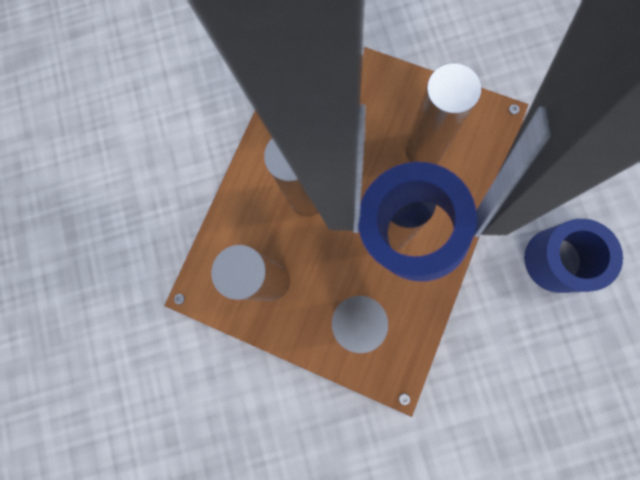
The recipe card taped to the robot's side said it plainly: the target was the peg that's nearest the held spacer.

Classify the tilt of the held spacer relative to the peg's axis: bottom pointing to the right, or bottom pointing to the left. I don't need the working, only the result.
right
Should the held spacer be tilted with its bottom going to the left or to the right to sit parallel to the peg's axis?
left
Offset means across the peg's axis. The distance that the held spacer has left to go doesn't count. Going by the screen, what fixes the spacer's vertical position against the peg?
Bring it higher
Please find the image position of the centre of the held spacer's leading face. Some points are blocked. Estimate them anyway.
(420, 232)
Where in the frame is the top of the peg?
(409, 201)
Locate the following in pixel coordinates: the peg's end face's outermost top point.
(408, 175)
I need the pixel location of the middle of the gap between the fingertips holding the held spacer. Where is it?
(415, 224)
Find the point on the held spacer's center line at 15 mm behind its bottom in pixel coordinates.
(417, 223)
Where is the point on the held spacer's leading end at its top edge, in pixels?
(418, 186)
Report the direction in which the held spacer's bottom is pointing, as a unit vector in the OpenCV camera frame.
[0.27, 0.17, 0.95]
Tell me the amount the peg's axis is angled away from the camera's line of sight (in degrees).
15
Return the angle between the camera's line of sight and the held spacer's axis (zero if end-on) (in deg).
10
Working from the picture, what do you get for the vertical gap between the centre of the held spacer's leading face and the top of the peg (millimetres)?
5.5
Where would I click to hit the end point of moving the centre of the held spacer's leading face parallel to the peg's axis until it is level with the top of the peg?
(417, 235)
